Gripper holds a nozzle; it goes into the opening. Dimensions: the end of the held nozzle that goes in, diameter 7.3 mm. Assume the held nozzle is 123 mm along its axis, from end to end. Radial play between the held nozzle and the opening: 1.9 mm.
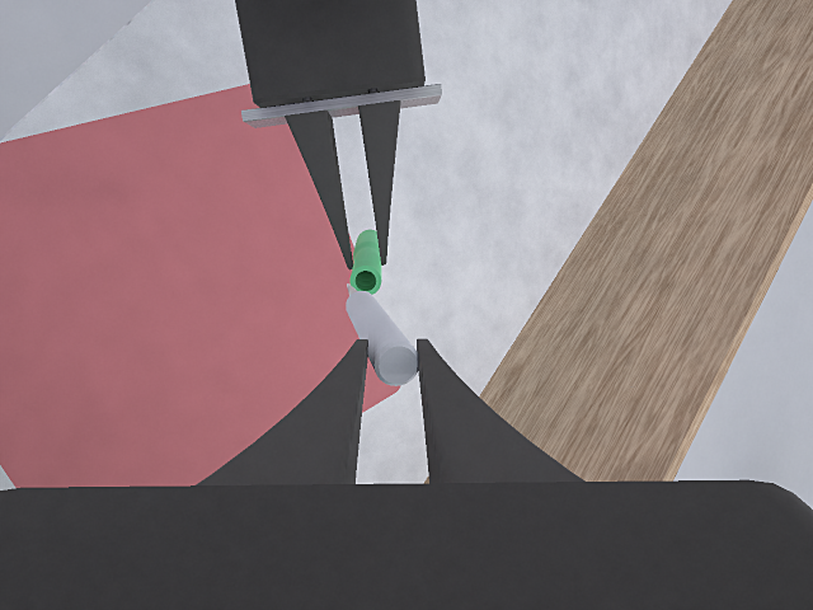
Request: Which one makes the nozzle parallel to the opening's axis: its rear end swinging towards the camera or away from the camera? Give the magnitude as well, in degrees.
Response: away, 7°
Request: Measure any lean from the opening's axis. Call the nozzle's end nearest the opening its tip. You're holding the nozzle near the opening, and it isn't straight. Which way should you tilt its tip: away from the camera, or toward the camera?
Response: toward
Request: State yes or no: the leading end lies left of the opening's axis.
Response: yes
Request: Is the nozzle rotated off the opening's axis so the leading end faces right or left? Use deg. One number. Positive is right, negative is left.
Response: -9
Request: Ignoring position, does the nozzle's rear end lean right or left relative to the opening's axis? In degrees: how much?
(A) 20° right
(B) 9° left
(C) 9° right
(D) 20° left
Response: C
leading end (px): (348, 284)
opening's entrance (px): (365, 281)
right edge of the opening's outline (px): (376, 283)
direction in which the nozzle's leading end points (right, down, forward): [-0.22, -0.21, 0.95]
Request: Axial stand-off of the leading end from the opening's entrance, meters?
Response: Hard to tell when looking along the axis: roughly 0.0020 to 0.0290 m. A side view would settle it.
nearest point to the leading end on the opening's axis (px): (365, 285)
